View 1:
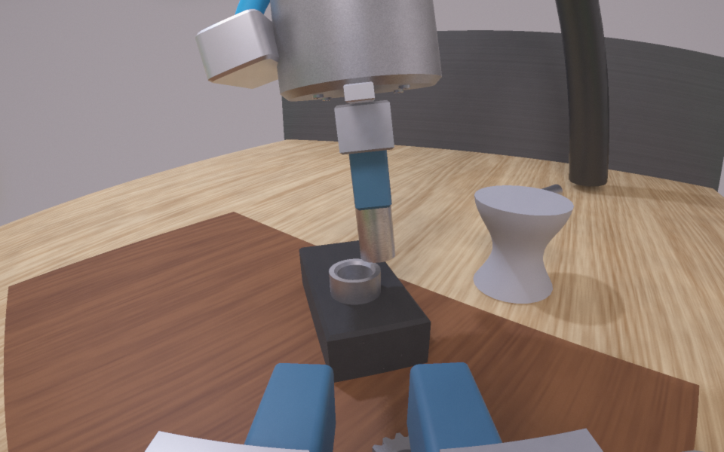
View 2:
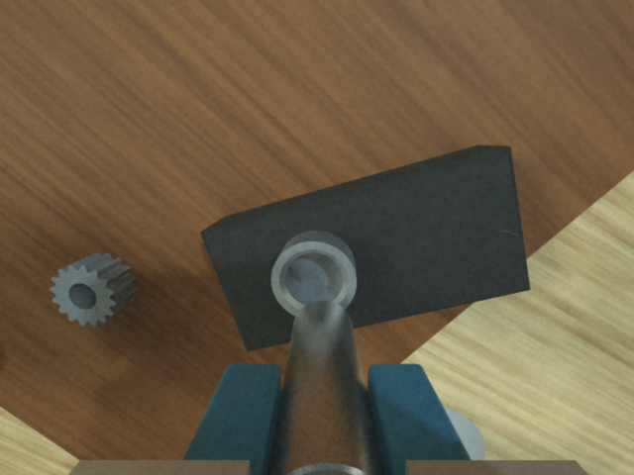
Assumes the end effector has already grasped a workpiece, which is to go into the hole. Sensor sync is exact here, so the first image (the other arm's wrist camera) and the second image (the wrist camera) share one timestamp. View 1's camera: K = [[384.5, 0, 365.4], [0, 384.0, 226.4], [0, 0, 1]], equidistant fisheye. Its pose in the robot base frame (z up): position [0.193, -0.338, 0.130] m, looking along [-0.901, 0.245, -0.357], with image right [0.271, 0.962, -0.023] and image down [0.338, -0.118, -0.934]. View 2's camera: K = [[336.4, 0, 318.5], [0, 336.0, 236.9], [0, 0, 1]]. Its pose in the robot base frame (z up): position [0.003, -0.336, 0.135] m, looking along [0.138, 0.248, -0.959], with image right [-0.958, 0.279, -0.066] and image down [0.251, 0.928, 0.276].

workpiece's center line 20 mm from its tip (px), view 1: [374, 218]
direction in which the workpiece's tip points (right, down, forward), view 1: [0.11, 0.95, 0.29]
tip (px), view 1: [378, 255]
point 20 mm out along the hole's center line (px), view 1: [353, 233]
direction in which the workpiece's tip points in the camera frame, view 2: [0.00, -0.19, 0.98]
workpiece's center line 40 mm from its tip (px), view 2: [325, 429]
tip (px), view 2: [322, 328]
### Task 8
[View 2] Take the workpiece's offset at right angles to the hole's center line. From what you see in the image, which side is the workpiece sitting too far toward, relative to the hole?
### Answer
The right
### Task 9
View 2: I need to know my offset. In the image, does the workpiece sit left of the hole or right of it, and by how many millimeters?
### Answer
Right of it, 5 mm
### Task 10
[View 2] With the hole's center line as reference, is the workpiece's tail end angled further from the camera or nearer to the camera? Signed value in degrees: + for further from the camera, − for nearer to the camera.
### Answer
-5
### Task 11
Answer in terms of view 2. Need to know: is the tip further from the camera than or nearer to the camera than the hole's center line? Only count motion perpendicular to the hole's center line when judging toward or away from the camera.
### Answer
further
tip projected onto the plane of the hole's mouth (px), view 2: [323, 317]
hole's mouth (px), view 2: [313, 282]
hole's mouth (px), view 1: [354, 270]
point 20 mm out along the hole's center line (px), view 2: [307, 314]
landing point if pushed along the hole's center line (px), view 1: [378, 266]
